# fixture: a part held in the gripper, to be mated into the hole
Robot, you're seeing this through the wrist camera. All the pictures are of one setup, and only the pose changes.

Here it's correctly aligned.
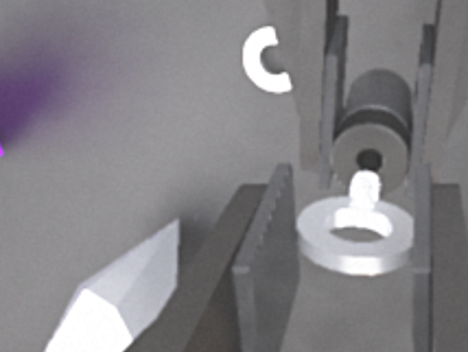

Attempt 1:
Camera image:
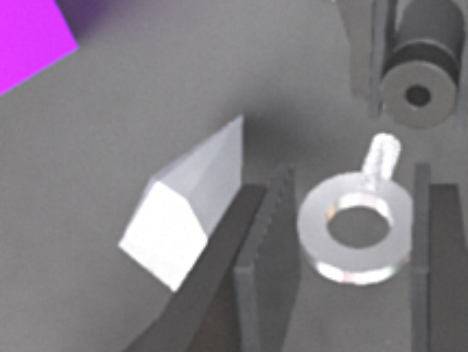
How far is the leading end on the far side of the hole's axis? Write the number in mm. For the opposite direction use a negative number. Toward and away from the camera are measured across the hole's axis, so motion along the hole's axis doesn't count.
-1
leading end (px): (386, 143)

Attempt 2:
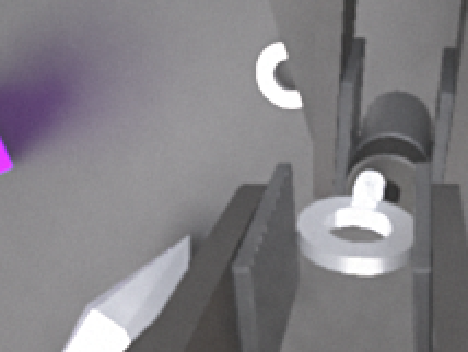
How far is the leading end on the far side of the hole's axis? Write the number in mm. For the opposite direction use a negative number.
-2
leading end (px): (370, 183)

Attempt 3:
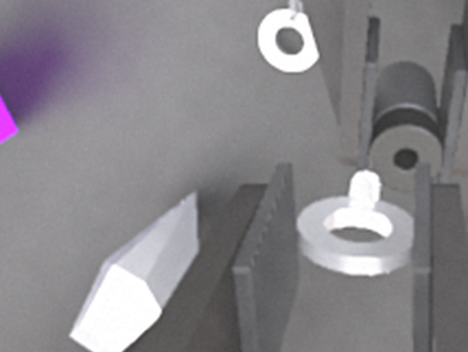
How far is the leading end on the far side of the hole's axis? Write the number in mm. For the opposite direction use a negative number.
-5
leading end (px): (366, 183)

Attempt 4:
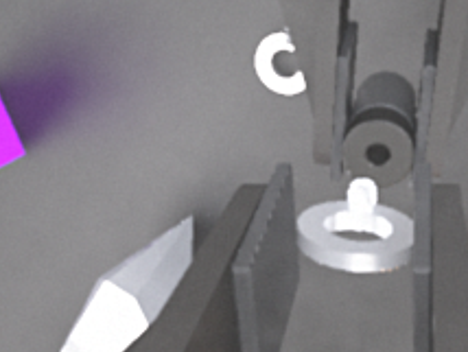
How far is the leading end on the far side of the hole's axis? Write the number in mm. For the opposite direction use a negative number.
-3
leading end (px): (362, 190)

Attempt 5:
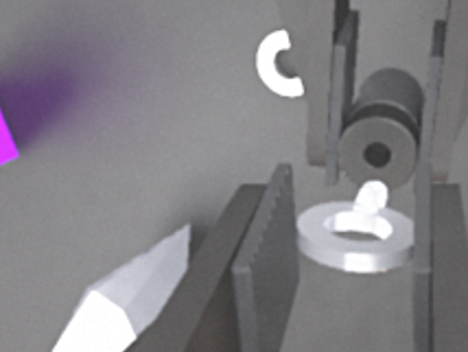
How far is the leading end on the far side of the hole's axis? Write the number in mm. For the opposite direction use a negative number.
4
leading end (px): (374, 193)

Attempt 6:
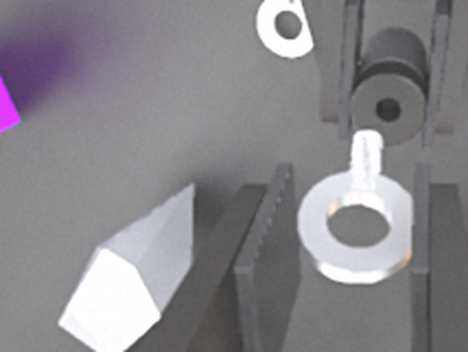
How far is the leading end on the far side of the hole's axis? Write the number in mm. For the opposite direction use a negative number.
-2
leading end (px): (368, 139)

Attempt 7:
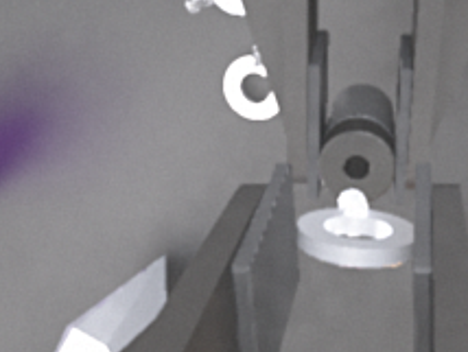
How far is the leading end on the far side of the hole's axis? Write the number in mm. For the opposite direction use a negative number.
1
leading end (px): (352, 202)
